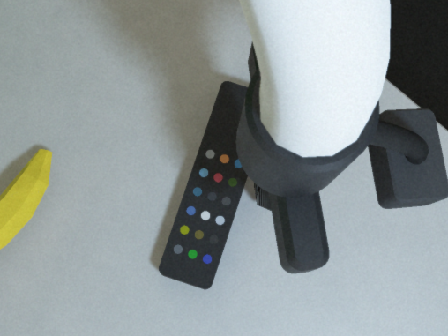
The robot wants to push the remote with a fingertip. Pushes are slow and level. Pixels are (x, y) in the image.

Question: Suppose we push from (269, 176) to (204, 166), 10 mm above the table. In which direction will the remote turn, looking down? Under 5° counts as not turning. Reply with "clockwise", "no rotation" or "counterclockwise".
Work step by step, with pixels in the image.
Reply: In the image, it goes mostly left.
The center of mass is at (216, 184).
The push's line passes above the center of mass.
Pushing left, above the center of mass, turns it counterclockwise.
Answer: counterclockwise
